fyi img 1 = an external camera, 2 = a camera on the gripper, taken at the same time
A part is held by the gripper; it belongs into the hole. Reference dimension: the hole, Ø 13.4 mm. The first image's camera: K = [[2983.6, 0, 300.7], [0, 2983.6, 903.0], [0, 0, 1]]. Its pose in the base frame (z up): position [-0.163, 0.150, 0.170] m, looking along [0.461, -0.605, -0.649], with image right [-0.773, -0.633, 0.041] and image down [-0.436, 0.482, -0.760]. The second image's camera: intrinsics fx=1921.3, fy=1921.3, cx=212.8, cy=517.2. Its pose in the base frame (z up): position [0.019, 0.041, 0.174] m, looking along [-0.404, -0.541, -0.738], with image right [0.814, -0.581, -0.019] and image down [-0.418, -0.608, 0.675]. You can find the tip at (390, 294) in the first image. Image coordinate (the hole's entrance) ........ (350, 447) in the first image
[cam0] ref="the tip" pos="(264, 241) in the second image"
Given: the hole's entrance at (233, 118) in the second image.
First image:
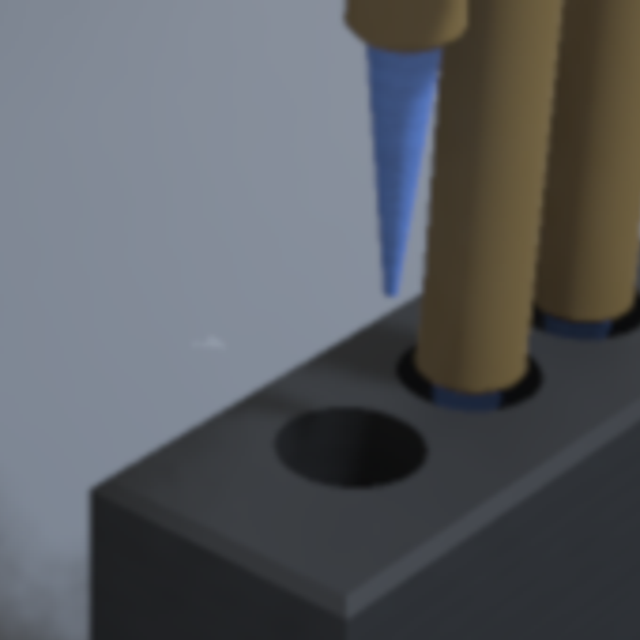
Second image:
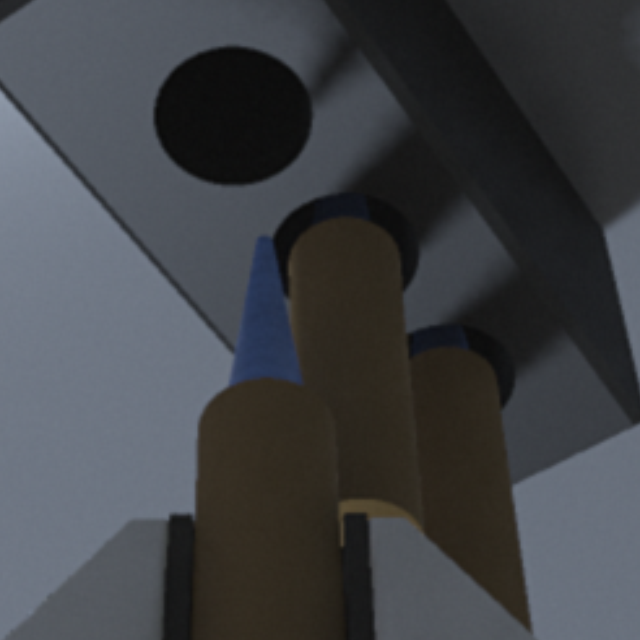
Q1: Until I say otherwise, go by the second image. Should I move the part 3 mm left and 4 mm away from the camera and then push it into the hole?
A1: No. That move goes the wrong way. Move the part 3 mm left and 4 mm towards the camera. Then slide it straight in.
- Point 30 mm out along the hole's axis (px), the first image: (370, 123)
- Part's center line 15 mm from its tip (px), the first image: (399, 128)
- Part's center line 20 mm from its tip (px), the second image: (265, 396)
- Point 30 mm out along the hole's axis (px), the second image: (228, 335)
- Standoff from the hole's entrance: 13 mm
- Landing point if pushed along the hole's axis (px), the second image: (264, 154)
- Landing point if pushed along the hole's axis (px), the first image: (381, 426)
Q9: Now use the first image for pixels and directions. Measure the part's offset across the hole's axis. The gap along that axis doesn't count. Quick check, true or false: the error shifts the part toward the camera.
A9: False
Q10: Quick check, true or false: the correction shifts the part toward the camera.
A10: True
